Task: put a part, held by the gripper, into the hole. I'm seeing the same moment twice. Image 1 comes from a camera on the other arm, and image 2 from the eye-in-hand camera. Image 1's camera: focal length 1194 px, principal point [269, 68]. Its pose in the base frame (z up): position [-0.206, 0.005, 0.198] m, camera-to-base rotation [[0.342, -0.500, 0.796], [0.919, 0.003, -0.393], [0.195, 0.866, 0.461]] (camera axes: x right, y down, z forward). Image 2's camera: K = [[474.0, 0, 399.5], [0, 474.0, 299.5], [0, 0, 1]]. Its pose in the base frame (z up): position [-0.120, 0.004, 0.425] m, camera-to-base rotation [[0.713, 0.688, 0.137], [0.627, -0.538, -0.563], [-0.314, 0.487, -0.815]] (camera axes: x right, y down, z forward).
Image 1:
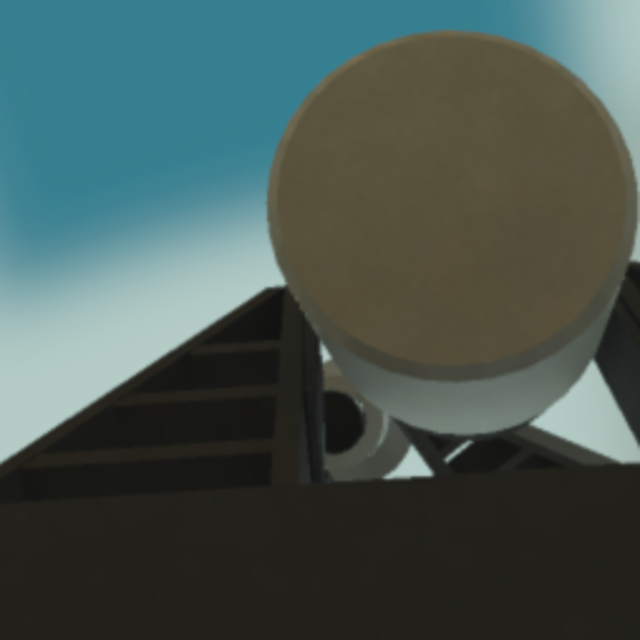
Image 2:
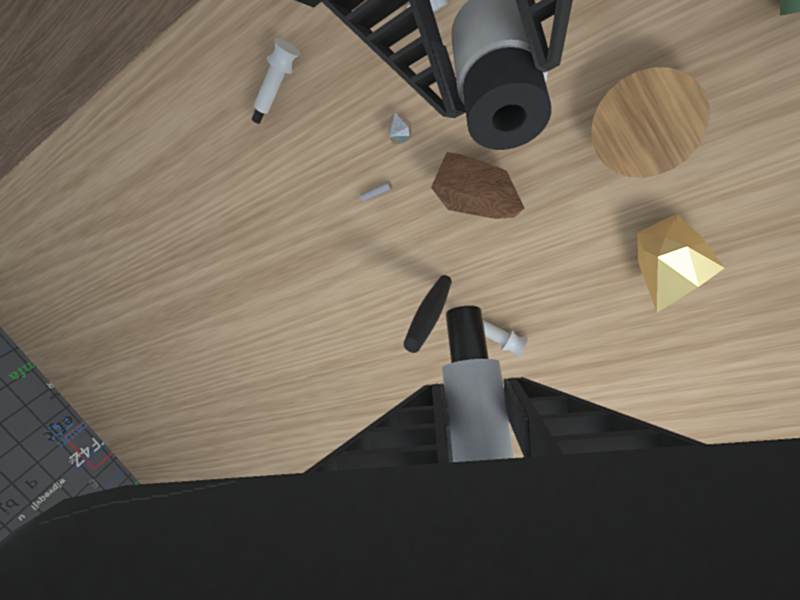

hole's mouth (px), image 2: [508, 119]
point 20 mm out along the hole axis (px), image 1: [466, 361]
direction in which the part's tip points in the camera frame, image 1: [-0.11, -0.28, -0.95]
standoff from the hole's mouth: 54.5 mm

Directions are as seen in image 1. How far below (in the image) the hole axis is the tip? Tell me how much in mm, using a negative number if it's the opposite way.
1.4

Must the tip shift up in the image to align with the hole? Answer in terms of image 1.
yes
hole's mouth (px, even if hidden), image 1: [462, 322]
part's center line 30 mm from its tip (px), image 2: [479, 434]
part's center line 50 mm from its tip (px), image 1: [349, 419]
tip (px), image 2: [463, 311]
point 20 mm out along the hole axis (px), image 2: [519, 172]
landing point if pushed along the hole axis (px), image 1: [268, 342]
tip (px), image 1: [332, 421]

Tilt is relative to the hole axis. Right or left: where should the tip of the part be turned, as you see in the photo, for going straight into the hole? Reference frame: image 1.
left
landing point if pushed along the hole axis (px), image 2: [447, 151]

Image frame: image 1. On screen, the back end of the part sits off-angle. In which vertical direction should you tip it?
Down

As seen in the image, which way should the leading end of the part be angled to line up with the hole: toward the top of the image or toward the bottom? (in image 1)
top

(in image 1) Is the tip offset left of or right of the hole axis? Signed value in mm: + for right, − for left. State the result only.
-20.2

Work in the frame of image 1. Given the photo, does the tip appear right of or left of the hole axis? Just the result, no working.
left
